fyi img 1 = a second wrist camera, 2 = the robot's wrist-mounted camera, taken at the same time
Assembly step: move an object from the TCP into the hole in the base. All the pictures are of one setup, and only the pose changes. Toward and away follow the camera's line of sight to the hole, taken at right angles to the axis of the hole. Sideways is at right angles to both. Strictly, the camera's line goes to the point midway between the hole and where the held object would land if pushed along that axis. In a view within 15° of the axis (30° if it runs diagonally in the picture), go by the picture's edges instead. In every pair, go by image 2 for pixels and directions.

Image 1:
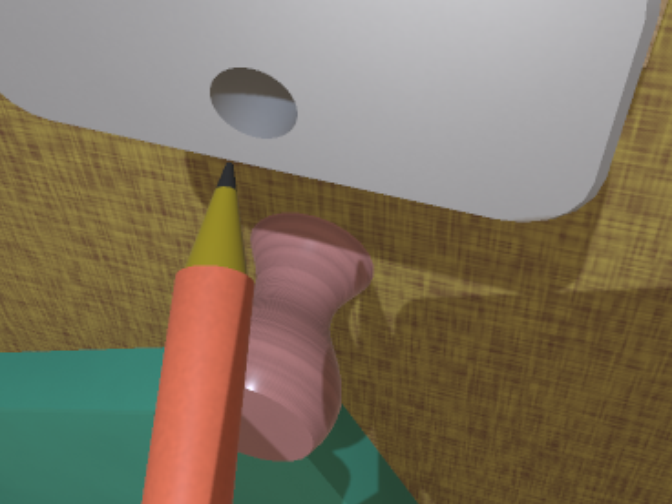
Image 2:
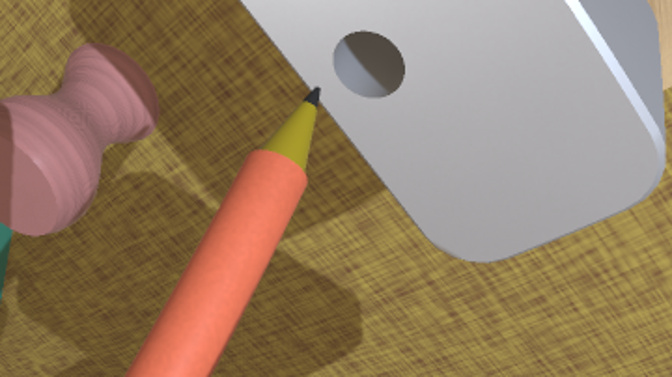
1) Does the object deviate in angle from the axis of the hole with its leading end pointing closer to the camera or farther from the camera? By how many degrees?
18° closer
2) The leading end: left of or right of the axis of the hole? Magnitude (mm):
4 mm left
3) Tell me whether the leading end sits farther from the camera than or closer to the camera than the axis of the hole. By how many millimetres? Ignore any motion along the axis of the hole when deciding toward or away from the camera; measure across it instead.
6 mm farther
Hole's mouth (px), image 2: (368, 65)
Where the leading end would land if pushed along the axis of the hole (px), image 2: (327, 74)

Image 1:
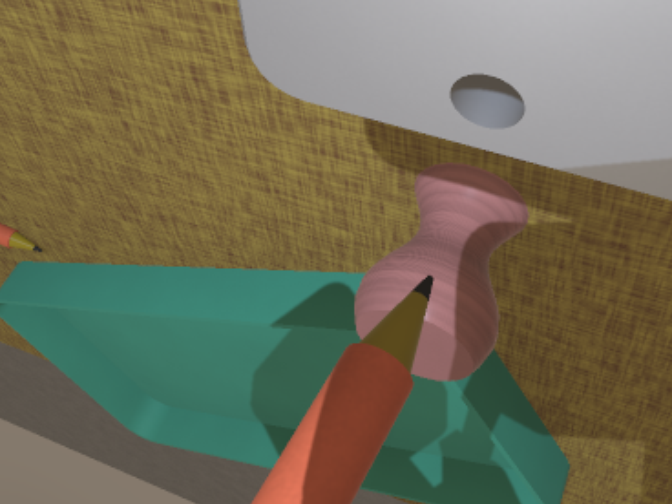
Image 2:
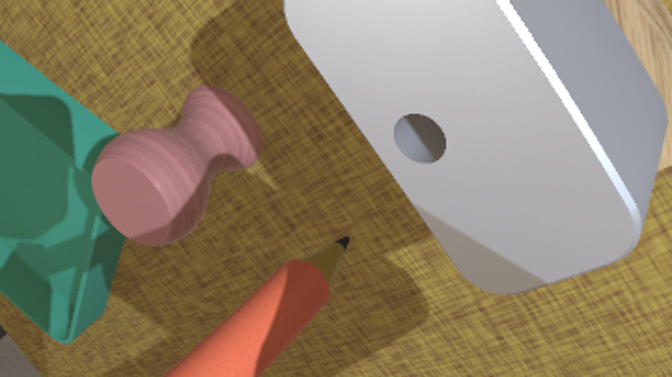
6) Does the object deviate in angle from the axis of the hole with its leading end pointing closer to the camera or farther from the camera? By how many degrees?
8° farther
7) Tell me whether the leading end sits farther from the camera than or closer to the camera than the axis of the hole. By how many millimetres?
2 mm farther
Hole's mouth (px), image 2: (419, 139)
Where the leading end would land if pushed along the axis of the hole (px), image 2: (417, 148)

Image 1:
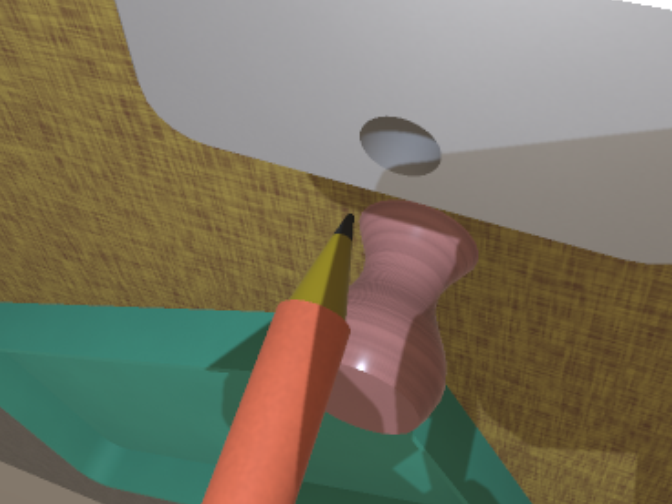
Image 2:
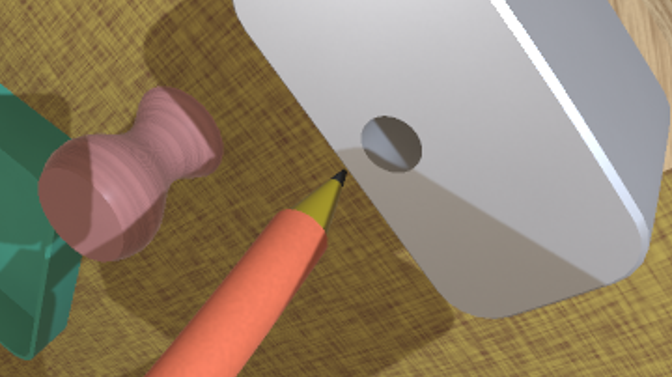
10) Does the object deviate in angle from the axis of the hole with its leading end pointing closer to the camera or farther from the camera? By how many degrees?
4° closer
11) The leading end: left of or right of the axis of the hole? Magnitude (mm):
3 mm left
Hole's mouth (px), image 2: (391, 145)
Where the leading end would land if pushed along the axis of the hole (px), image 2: (372, 136)

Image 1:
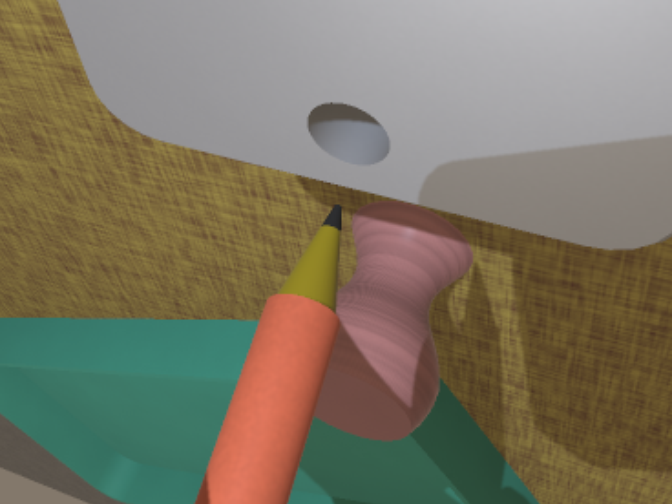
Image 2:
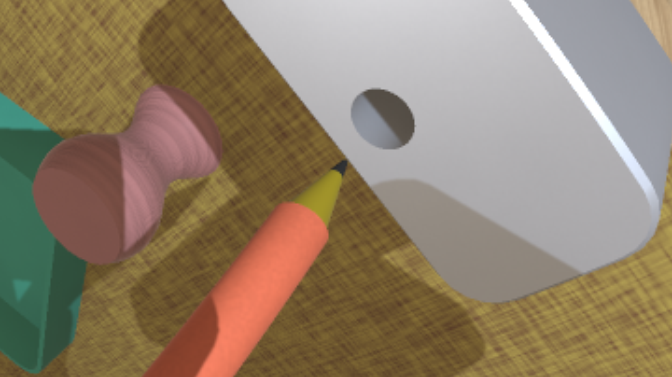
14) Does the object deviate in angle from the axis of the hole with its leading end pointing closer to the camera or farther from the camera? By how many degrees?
6° closer
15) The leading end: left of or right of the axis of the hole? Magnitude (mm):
0 mm
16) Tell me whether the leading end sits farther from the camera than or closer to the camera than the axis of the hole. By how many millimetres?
5 mm farther
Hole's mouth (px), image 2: (382, 119)
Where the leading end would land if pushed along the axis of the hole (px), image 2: (364, 137)
